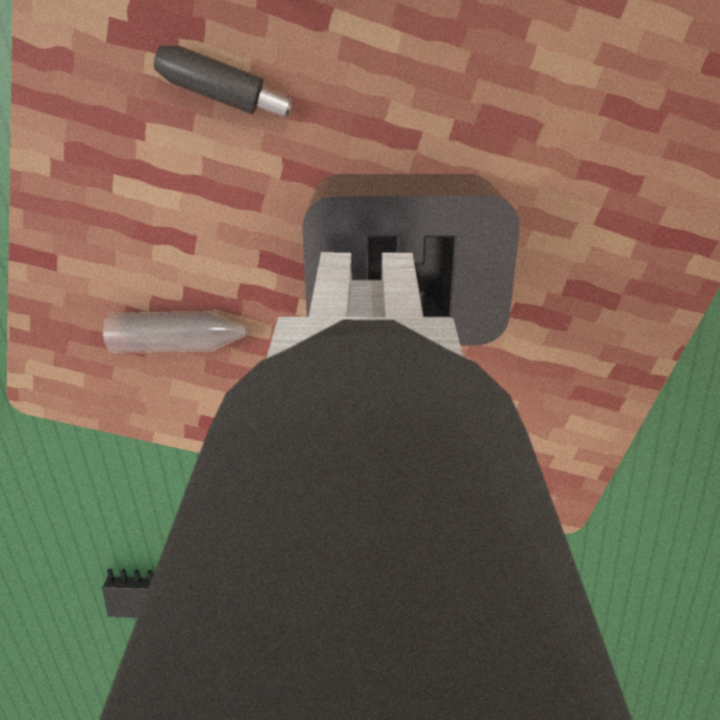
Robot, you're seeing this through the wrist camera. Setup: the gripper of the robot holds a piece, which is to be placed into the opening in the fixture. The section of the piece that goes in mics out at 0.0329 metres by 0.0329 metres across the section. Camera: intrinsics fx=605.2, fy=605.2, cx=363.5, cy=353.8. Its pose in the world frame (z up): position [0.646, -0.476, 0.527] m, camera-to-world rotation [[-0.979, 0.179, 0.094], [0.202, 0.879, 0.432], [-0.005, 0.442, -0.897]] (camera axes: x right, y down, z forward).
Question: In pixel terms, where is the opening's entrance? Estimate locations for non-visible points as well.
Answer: (410, 279)

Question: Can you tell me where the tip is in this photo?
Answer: (366, 293)

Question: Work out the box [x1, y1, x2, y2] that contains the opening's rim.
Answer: [368, 238, 455, 318]

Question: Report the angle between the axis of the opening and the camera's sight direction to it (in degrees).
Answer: 20°

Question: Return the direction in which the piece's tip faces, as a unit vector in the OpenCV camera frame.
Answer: [0.01, -0.51, 0.86]

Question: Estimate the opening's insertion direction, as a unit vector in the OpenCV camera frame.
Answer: [0.01, -0.44, 0.90]

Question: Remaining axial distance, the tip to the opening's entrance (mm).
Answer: 11.4 mm

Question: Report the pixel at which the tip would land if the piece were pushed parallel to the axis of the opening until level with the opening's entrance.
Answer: (366, 282)

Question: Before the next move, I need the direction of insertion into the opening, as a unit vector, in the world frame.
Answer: [0.00, 0.00, -1.00]

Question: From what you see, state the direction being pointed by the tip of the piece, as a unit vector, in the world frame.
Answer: [-0.02, -0.07, -1.00]

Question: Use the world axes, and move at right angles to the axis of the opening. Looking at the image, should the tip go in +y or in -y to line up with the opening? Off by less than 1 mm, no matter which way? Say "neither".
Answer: +y

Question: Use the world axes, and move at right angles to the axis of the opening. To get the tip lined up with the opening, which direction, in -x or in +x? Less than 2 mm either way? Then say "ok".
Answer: -x
